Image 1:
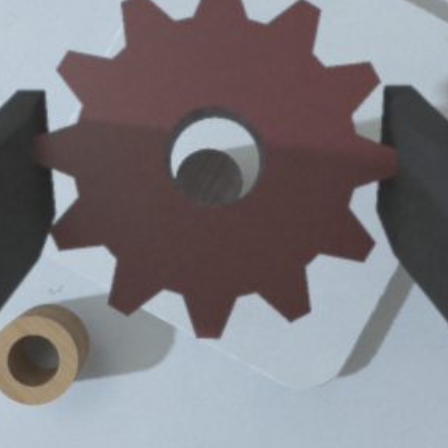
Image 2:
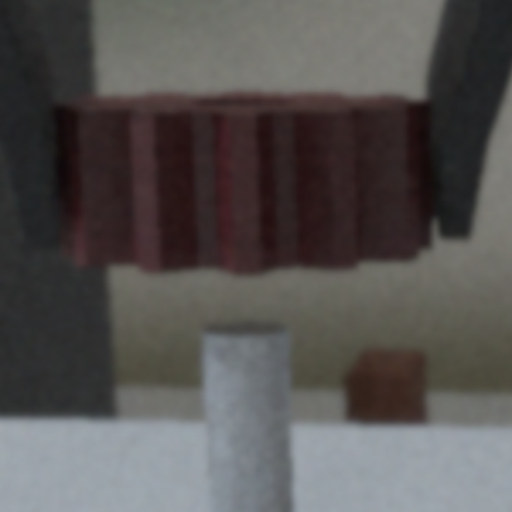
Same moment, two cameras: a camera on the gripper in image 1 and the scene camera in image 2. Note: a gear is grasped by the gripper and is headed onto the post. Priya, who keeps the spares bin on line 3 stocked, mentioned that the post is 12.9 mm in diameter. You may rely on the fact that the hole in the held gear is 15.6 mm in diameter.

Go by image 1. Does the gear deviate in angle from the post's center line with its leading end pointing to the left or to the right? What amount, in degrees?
0°
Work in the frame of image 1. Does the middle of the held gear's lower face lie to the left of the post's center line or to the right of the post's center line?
right
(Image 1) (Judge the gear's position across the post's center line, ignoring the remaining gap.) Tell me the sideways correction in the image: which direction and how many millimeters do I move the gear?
Left, 1 mm
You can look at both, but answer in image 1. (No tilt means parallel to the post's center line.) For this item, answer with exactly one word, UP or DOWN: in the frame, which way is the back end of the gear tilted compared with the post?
UP
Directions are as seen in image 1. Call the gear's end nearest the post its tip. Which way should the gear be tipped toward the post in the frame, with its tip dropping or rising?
rising
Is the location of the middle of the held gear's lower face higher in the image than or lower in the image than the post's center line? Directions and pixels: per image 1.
higher
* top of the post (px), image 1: (208, 182)
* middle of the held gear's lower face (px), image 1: (215, 161)
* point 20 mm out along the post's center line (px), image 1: (207, 184)
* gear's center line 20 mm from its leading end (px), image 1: (215, 156)
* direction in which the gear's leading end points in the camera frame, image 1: [0.00, 0.05, 1.00]
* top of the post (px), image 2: (244, 328)
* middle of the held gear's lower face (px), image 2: (249, 251)
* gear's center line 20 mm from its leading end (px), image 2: (244, 117)
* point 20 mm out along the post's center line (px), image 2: (239, 195)
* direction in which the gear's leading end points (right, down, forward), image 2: [0.00, 0.96, 0.28]
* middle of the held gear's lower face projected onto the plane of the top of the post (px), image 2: (252, 323)
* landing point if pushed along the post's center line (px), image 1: (215, 161)
